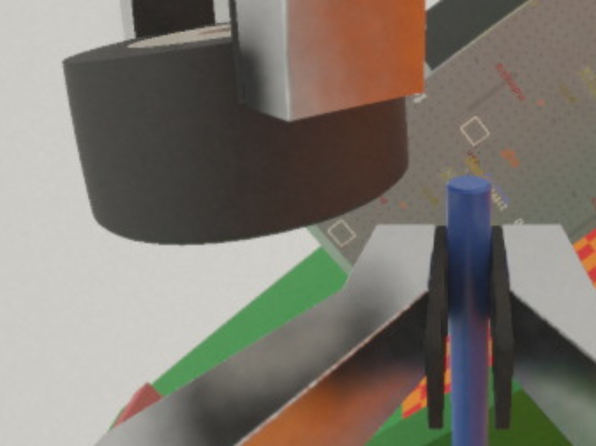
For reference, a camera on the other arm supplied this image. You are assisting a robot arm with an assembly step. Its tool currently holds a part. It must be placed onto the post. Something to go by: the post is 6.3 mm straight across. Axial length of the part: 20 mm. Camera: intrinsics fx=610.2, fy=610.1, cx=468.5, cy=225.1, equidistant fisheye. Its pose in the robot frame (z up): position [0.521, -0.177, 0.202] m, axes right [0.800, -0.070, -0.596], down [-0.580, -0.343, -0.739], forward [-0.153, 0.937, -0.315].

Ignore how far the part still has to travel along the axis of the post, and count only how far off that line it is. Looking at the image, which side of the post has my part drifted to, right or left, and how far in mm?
Left, 29.5 mm
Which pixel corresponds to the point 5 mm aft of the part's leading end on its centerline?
(244, 142)
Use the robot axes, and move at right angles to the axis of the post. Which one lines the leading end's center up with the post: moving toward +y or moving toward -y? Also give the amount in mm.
+y, 3.9 mm
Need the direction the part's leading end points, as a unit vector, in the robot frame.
[-0.57, 0.06, -0.82]
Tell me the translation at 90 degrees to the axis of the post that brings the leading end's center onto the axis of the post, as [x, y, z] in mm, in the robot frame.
[23.8, 3.9, -17.0]
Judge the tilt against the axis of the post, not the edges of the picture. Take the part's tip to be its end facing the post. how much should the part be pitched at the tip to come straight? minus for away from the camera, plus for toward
-1.6°
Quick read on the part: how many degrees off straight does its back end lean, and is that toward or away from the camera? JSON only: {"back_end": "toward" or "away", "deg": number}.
{"back_end": "away", "deg": 1.6}
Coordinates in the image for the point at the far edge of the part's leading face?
(268, 137)
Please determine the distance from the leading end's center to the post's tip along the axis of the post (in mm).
3.2 mm
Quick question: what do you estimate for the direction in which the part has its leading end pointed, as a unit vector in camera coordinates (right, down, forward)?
[0.03, 0.92, 0.40]
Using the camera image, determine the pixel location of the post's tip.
(468, 182)
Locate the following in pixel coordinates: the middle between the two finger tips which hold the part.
(226, 74)
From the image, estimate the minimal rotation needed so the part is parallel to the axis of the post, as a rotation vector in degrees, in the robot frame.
[1, 1, -1]
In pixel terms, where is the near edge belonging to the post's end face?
(472, 189)
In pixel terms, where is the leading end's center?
(249, 178)
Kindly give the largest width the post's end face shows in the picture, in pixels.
39 px
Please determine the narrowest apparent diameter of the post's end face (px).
14 px
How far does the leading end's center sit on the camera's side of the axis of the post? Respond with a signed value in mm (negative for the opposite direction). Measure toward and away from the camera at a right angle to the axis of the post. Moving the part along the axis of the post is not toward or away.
0.3
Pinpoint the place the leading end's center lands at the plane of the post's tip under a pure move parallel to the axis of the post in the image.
(252, 200)
